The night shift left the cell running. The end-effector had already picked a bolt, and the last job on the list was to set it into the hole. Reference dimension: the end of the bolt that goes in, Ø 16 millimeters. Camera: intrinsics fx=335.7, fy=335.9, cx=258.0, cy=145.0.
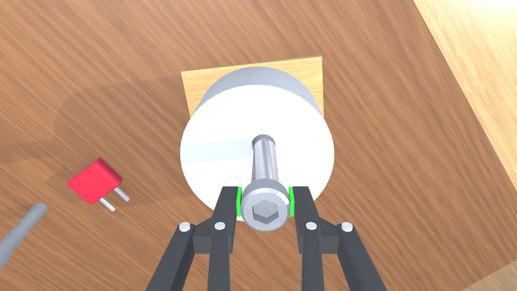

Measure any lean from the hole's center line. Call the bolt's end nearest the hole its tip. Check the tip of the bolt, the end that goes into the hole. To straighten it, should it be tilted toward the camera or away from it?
Toward the camera
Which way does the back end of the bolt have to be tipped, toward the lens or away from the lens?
Away from the lens
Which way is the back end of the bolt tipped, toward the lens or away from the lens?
Toward the lens
